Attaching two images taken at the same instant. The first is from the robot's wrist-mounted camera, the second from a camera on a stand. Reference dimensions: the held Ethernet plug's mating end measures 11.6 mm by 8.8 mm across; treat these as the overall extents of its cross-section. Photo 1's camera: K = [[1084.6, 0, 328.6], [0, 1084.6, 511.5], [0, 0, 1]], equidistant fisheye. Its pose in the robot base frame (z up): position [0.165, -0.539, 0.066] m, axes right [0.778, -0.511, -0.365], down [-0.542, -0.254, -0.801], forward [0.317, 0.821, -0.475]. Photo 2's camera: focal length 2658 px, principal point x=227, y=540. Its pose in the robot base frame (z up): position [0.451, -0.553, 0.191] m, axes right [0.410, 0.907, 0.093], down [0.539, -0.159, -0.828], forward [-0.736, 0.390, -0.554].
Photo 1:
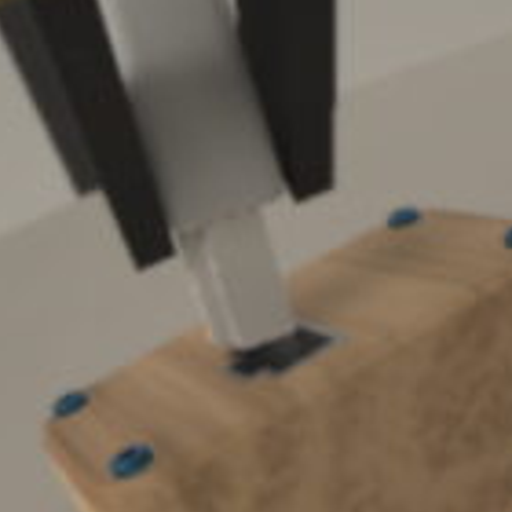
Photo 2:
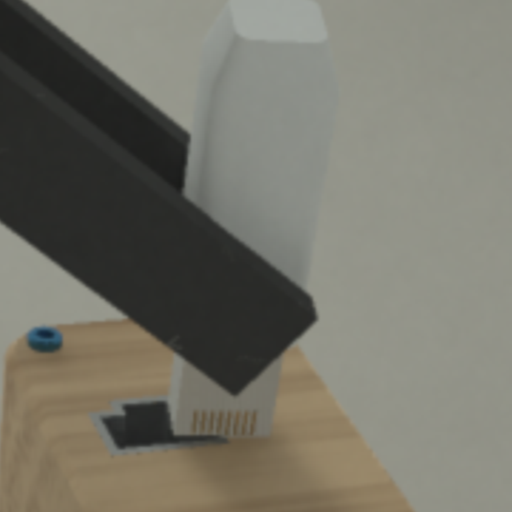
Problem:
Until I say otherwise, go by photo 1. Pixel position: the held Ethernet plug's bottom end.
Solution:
x=259, y=330

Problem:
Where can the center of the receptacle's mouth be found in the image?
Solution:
x=283, y=346

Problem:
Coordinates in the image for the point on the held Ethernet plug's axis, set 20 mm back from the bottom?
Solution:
x=208, y=166

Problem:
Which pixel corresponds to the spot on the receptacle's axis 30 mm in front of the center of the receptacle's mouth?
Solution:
x=171, y=96

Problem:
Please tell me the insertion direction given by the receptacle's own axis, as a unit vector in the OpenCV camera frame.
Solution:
[0.36, 0.80, 0.47]

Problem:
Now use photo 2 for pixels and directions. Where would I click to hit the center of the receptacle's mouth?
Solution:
x=158, y=428

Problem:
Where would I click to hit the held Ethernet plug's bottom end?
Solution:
x=218, y=420

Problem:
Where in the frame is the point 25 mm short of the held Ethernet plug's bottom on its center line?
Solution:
x=244, y=247

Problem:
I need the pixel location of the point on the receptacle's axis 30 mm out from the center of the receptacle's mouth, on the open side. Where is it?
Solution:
x=179, y=201

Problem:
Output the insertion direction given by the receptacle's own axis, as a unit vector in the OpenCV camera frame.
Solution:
[-0.09, 0.83, 0.55]

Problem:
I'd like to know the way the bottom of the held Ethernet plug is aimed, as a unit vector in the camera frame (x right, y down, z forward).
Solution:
[-0.12, 0.76, 0.64]

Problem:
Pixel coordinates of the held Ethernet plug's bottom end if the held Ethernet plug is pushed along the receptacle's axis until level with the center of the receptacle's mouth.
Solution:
x=218, y=424

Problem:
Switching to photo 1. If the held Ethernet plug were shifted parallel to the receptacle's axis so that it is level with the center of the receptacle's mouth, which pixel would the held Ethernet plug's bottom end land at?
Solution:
x=261, y=334

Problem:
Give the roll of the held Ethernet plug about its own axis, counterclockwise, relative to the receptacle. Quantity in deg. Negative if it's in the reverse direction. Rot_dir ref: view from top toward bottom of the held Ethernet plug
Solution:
-12

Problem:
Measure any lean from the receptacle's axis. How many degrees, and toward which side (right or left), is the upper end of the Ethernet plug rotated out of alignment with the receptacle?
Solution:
7° to the right

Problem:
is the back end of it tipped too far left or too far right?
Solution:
right

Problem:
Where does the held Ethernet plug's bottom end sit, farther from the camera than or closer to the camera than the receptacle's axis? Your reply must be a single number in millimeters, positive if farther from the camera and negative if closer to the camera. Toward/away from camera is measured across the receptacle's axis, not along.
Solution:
7.2

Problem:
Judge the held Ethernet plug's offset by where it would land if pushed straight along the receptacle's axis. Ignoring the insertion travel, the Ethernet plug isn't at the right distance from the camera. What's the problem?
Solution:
It's too far from the camera.

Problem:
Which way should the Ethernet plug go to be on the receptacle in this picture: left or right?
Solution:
right

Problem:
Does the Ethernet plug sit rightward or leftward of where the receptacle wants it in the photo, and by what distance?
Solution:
Leftward, 1.7 mm

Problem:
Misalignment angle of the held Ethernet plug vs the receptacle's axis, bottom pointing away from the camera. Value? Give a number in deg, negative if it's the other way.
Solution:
-1

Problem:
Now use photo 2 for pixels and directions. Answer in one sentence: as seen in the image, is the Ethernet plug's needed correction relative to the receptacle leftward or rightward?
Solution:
Its needed correction is leftward.
